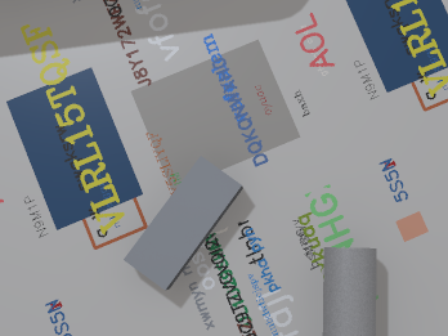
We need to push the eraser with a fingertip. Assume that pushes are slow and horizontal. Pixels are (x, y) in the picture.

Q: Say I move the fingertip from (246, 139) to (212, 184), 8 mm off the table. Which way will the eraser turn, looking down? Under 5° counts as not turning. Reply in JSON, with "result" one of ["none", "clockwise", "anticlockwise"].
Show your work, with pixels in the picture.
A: In the picture, it goes mostly down.
The center of mass is at (185, 222).
The push's line passes through the center of mass.
Pushing down, through the center of mass, slides it with almost no turn.
Answer: {"result": "none"}
